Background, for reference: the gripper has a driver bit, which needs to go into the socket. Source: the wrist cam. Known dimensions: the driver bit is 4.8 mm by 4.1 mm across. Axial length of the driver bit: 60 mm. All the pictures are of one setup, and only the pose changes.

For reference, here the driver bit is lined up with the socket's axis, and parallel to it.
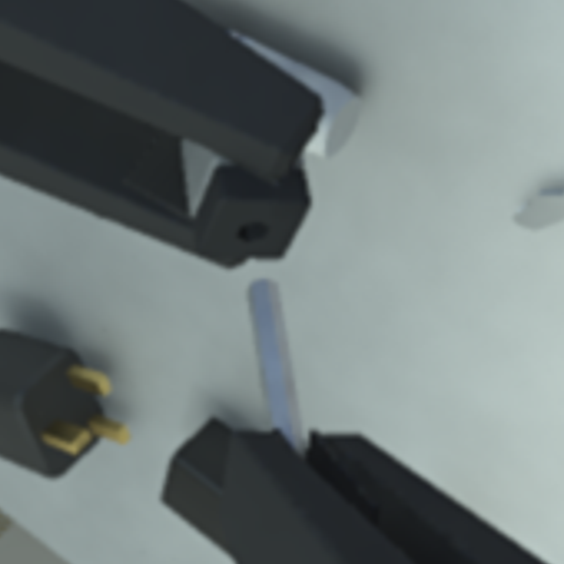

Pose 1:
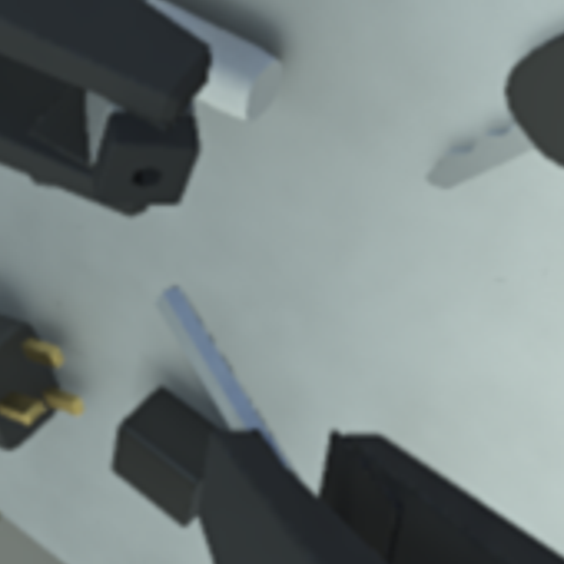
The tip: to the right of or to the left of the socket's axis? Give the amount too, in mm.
right, 1.1 mm
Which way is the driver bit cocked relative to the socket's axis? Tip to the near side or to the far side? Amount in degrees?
near side, 8.9°

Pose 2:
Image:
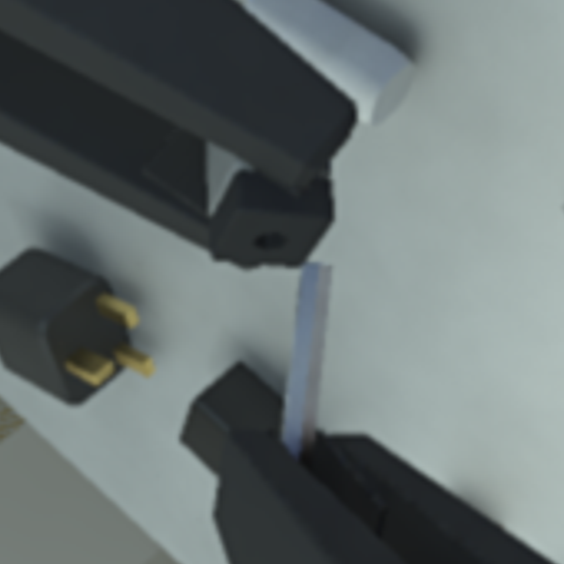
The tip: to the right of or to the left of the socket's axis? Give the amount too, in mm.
right, 6.1 mm
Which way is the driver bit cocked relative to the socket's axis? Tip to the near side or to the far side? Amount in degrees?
near side, 7.2°

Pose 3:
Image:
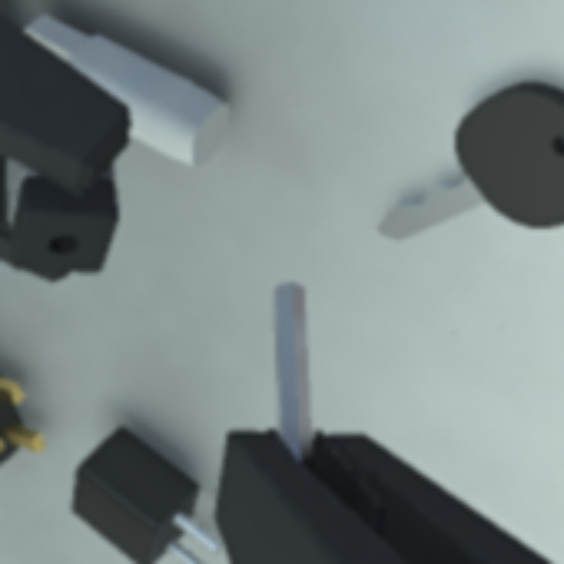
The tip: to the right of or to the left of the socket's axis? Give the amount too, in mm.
right, 32.0 mm
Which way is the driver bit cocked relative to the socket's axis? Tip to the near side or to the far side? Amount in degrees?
far side, 2.7°

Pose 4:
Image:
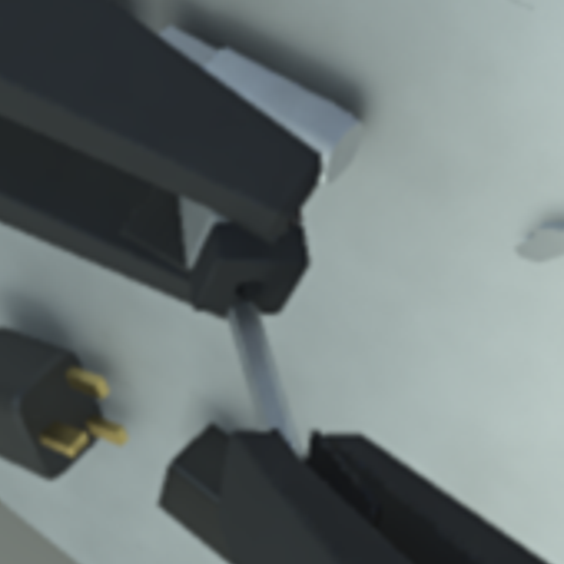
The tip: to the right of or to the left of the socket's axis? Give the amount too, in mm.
left, 1.7 mm
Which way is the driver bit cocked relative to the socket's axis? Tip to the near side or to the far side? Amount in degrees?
far side, 12.8°

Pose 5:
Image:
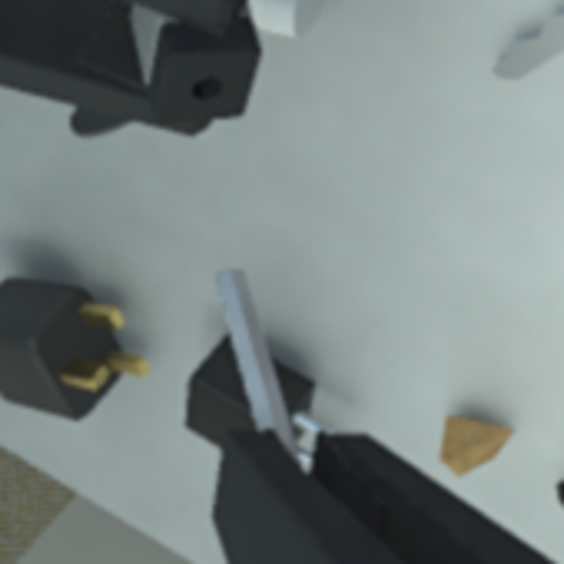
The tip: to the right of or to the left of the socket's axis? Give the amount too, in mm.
left, 3.4 mm
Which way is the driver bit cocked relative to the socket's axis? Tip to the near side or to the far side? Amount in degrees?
near side, 10.9°

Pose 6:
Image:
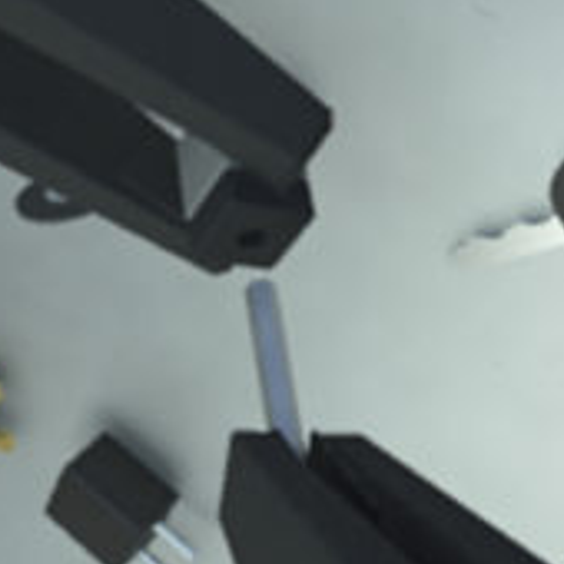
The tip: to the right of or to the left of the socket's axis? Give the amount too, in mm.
left, 0.1 mm
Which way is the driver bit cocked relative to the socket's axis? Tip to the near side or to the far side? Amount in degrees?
near side, 0.2°

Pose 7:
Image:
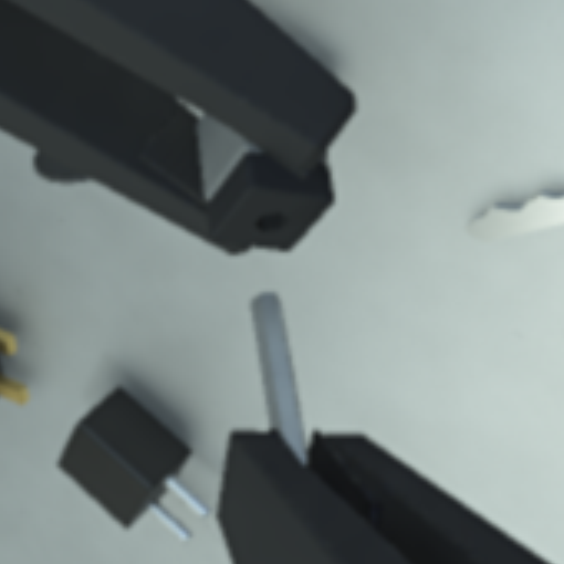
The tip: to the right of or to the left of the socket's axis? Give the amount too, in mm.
left, 2.4 mm
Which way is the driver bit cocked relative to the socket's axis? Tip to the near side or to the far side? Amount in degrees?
far side, 10.2°
